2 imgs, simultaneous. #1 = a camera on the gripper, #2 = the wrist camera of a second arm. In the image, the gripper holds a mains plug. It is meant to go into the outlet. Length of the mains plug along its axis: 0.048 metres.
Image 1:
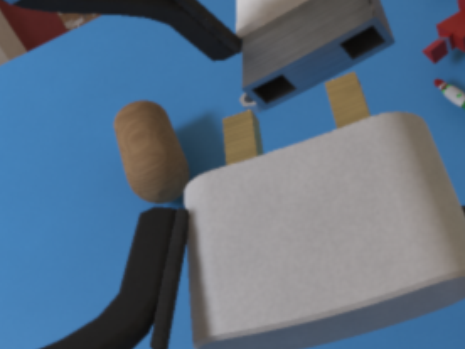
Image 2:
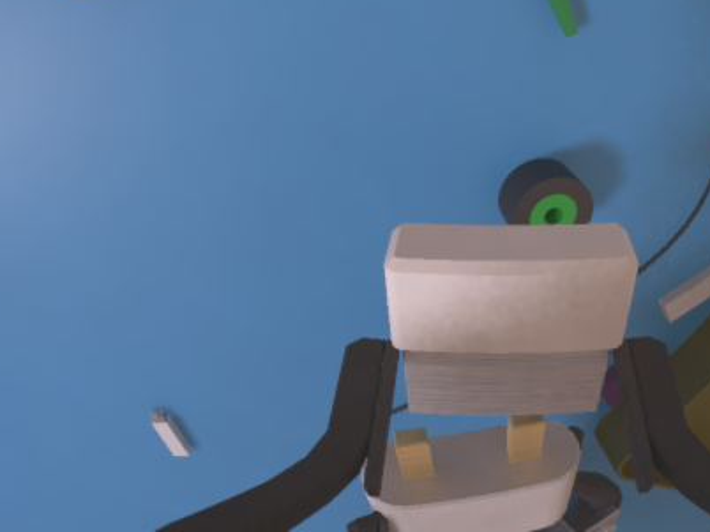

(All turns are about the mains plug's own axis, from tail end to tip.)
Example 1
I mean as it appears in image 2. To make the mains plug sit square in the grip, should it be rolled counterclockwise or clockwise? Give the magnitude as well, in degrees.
21 degrees counterclockwise
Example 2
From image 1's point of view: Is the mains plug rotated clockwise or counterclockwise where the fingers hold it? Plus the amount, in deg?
21 degrees counterclockwise
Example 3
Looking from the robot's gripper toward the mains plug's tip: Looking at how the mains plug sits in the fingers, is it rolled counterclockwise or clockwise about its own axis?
counterclockwise
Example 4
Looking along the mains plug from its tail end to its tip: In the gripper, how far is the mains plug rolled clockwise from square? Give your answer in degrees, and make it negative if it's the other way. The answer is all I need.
-21
